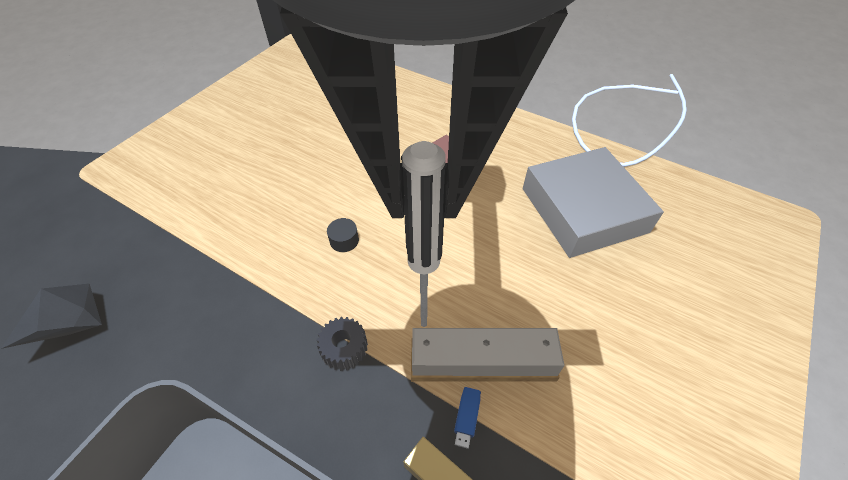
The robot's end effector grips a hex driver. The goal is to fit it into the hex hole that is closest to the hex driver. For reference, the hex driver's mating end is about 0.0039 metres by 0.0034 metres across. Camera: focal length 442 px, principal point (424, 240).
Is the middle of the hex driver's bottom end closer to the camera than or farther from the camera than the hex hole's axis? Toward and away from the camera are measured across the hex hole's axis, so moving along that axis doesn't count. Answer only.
Farther
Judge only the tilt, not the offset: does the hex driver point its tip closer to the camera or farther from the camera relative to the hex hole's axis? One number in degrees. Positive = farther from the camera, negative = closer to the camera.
0.0
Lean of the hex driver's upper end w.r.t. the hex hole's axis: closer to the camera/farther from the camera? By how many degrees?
0.0°
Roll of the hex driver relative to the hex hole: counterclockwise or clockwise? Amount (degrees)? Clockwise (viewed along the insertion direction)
Hard to tell from this view: somewhere between 12.0° clockwise and 28.0° counterclockwise. I'd look again from closer, or from another side.
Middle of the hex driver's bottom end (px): (423, 324)
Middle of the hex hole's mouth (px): (426, 342)
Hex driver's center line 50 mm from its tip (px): (423, 279)
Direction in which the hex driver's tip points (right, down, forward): [0.00, 0.61, 0.80]
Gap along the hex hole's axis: 16.0 mm
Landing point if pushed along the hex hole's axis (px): (423, 336)
